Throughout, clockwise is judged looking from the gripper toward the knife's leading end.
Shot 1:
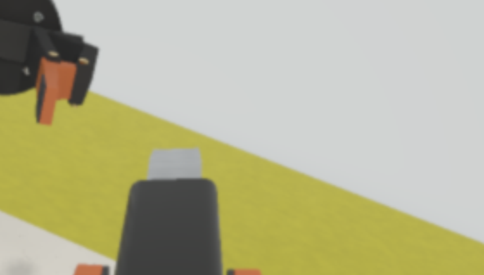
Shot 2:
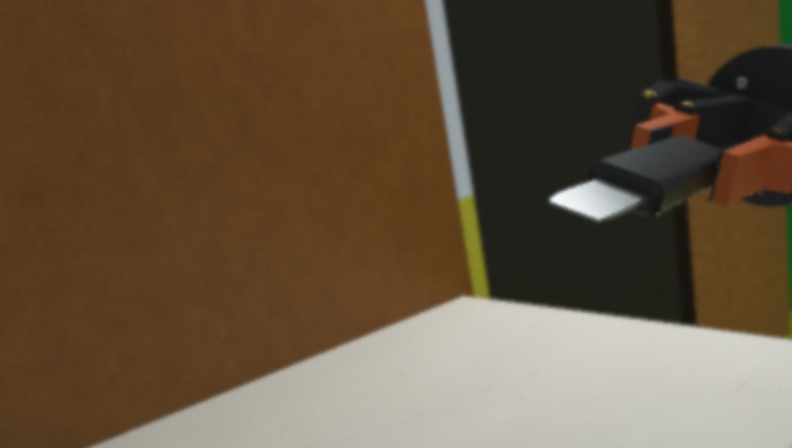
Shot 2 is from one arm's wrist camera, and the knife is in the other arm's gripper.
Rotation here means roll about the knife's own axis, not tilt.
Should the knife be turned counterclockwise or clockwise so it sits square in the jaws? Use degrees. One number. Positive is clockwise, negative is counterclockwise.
+3

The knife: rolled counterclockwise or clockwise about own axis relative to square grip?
counterclockwise
